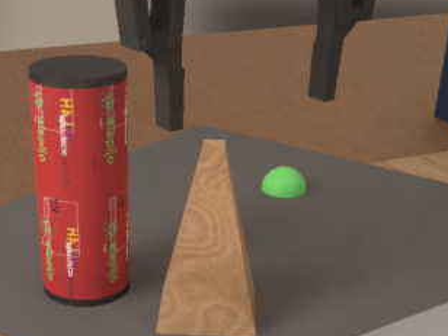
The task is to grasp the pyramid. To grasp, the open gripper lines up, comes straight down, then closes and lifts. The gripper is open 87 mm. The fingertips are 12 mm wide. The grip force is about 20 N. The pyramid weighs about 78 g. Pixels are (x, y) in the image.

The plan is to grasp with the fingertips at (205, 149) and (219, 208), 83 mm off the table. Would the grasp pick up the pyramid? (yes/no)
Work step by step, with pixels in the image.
Way in: clear.
The fingers overlap it by 19 mm from their tips.
Width at the pads: 20 mm
Once gripped, the pads press on it about 15° from head-on.
Weight: about 78 g
Center of mass: (209, 263), 1 mm horizontally from the middle of where it's gripped
The pads can hold that.
Answer: yes
